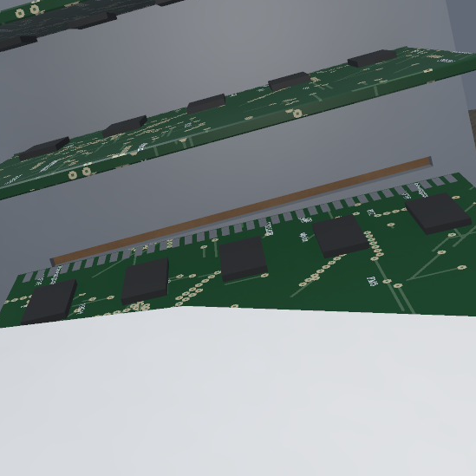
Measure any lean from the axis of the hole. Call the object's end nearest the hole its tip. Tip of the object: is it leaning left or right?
Left.
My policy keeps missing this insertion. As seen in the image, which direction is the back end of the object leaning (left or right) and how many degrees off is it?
Right, 2 degrees
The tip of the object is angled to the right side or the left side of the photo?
It is angled to the left side.
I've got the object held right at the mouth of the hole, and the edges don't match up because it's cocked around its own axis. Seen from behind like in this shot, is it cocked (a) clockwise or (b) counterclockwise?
a
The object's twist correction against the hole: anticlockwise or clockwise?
The twist correction is anticlockwise.
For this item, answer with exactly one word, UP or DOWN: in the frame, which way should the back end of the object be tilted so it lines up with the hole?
UP
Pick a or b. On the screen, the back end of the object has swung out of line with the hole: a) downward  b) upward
a
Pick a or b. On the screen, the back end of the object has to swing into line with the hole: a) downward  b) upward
b
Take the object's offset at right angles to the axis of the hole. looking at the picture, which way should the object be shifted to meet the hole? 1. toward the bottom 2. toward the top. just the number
1
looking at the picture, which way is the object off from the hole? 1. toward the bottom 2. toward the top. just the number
2
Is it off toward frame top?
Yes
